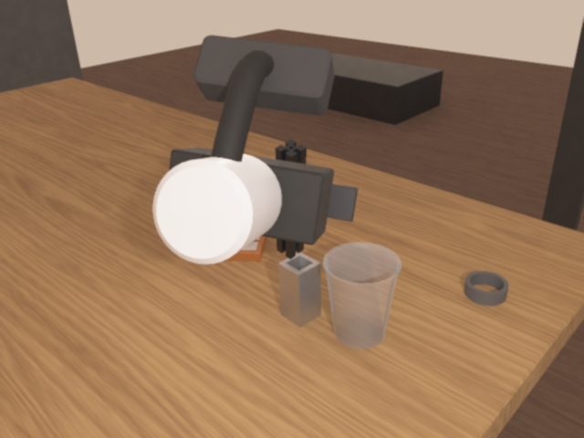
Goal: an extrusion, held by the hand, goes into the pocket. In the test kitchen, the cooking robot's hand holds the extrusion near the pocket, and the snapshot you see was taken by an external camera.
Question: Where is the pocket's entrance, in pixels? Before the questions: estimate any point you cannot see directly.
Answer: x=299, y=262
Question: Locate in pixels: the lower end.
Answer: x=290, y=250
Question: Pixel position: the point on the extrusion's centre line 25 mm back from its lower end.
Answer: x=290, y=226
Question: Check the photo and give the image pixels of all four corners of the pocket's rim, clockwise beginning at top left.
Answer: x=285, y=262, x=299, y=255, x=313, y=262, x=299, y=270
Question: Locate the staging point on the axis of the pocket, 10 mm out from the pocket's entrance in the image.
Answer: x=299, y=252
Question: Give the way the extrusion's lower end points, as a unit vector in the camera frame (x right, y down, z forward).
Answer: [-0.01, 0.76, 0.65]
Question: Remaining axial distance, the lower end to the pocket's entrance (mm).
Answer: 9.6 mm
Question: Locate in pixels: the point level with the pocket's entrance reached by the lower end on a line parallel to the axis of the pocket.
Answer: x=290, y=260
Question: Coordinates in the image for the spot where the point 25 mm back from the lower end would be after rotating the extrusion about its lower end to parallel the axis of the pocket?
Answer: x=289, y=222
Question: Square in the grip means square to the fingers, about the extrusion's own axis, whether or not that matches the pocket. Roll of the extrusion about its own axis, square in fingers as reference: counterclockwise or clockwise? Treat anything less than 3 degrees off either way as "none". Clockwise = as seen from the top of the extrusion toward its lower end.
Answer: Clockwise
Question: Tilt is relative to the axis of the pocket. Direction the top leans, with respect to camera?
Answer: Toward the camera.
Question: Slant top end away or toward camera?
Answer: away
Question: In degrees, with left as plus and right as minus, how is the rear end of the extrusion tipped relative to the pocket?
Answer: -2°
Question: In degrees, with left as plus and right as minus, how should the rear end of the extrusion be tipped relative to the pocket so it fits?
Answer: +2°
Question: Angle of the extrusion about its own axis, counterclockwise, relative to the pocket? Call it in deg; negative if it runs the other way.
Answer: 4
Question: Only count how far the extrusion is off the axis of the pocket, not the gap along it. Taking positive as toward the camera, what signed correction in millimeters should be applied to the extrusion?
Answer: +4.0 mm
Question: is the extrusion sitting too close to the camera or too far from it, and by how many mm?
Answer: too far from the camera, 4.0 mm
